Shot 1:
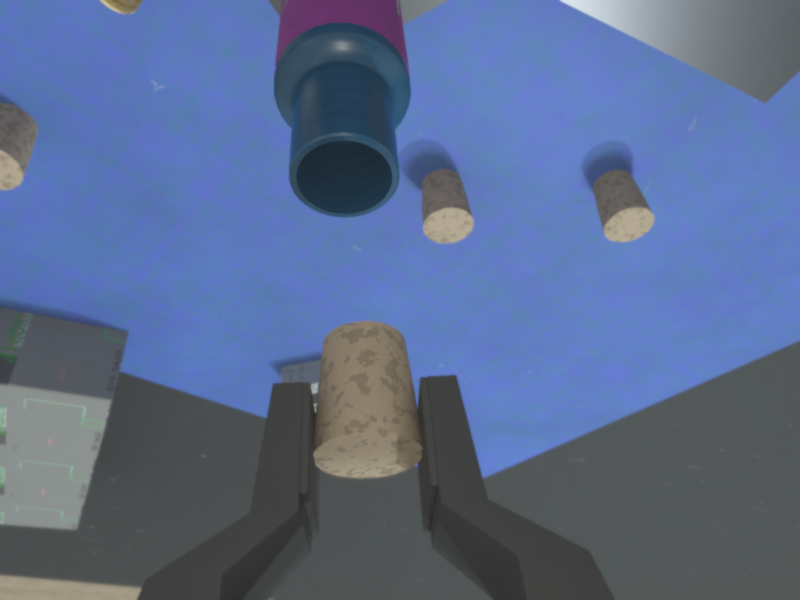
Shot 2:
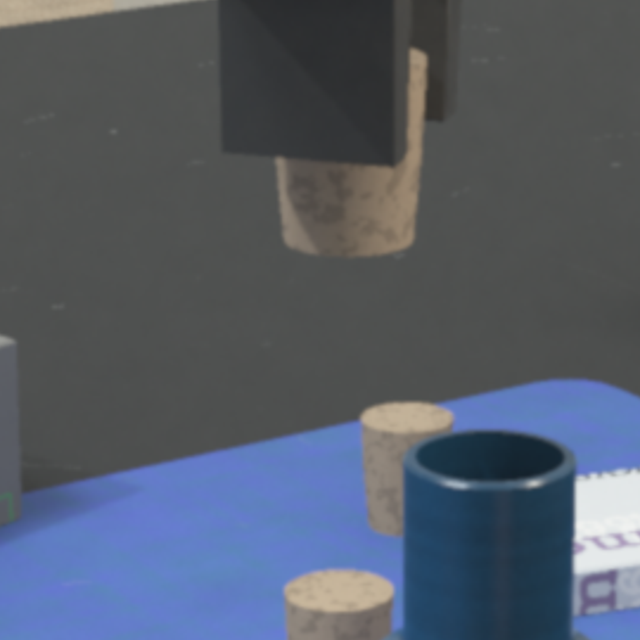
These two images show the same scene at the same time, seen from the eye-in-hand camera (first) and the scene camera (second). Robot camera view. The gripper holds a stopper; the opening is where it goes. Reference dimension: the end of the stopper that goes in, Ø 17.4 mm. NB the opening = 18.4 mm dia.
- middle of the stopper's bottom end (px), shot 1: x=364, y=345
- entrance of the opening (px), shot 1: x=344, y=179
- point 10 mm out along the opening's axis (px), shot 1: x=345, y=216
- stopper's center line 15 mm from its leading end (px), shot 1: x=366, y=417
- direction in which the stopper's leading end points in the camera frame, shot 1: [-0.07, -0.79, 0.61]
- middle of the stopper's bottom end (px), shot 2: x=348, y=239
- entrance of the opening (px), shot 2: x=490, y=456
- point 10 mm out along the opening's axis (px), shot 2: x=491, y=378
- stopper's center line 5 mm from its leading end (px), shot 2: x=348, y=198
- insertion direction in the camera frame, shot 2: [-0.02, 0.97, 0.26]
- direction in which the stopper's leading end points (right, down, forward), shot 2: [-0.02, 0.97, 0.26]
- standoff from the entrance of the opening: 0.0270 m
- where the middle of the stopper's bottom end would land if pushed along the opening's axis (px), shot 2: x=348, y=451
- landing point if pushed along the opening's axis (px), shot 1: x=360, y=240
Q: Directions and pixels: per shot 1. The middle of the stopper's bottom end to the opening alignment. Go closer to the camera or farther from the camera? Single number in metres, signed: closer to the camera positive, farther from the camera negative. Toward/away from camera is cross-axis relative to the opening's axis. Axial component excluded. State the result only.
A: 0.0171
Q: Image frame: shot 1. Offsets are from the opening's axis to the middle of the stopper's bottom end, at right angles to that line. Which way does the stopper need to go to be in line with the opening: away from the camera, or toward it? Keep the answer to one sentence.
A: It needs to go toward the camera.
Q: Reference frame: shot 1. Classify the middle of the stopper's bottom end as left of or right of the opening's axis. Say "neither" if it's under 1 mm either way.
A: right
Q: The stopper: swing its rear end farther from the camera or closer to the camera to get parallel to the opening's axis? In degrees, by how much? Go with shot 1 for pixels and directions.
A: 0 degrees
